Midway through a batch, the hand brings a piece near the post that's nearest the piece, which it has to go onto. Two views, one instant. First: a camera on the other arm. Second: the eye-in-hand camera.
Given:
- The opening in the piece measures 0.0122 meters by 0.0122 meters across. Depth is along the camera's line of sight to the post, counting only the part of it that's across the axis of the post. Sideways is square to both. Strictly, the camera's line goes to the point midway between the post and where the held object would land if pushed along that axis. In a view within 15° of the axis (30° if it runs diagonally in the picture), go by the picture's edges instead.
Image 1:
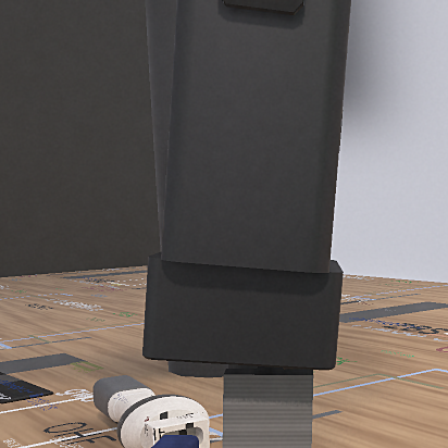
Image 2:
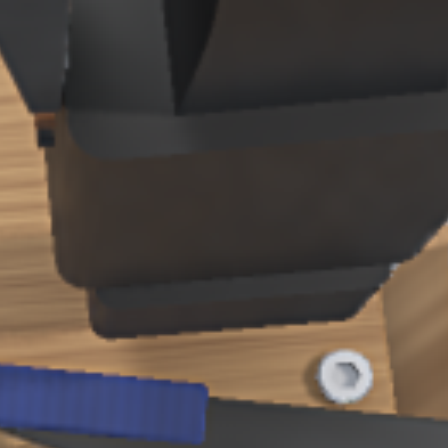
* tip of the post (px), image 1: (270, 366)
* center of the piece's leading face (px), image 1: (245, 348)
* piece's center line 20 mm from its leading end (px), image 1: (256, 198)
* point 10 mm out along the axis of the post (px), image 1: (271, 292)
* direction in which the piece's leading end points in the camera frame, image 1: [-0.09, 0.99, 0.10]
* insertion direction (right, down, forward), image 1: [-0.04, 0.99, 0.10]
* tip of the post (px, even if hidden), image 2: (206, 173)
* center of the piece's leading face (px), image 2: (211, 203)
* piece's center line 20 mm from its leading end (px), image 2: (240, 128)
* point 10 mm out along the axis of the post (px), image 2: (220, 143)
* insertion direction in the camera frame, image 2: [0.12, 0.16, 0.98]
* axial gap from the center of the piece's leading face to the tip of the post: 0.0023 m
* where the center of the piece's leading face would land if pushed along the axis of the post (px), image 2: (208, 209)
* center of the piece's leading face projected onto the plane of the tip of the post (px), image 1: (245, 365)
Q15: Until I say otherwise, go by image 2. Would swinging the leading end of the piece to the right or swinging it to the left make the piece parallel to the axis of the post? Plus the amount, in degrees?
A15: left, 1.6°
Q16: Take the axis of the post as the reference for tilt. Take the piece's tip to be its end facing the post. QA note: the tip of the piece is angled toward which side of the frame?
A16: Right
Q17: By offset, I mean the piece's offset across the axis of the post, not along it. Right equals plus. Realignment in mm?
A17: -1.5 mm
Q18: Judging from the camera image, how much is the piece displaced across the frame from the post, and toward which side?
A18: 1.5 mm toward the right
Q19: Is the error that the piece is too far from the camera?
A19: No
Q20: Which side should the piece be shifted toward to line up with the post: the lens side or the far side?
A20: the far side
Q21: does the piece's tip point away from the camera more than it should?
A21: no
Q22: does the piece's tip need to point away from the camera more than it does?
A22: yes
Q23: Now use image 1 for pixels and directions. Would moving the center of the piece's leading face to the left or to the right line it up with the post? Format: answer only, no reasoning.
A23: right
